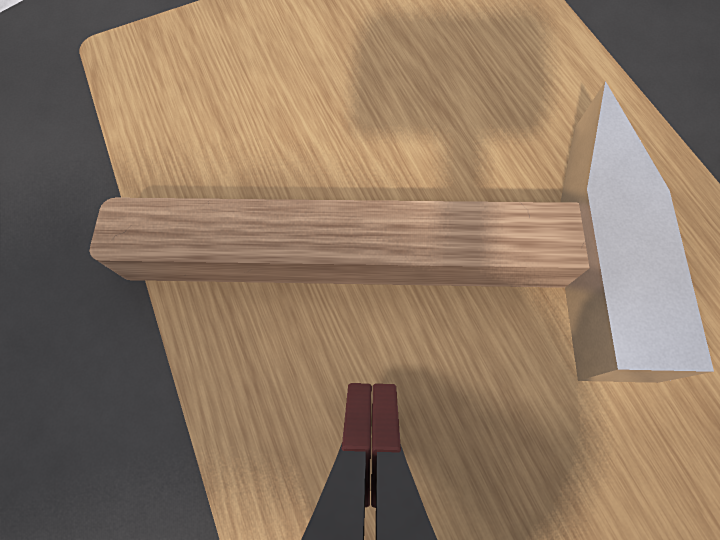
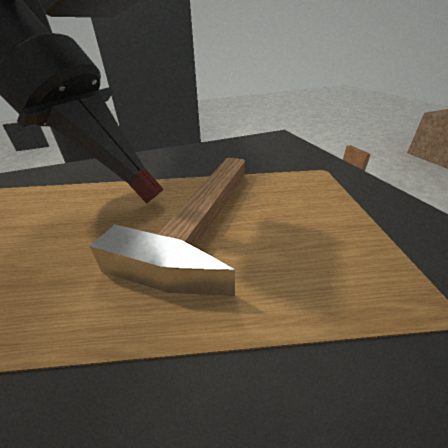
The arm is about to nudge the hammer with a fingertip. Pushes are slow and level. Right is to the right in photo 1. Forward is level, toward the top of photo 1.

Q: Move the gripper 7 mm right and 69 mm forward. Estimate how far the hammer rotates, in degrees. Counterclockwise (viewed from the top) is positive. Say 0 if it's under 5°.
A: -24
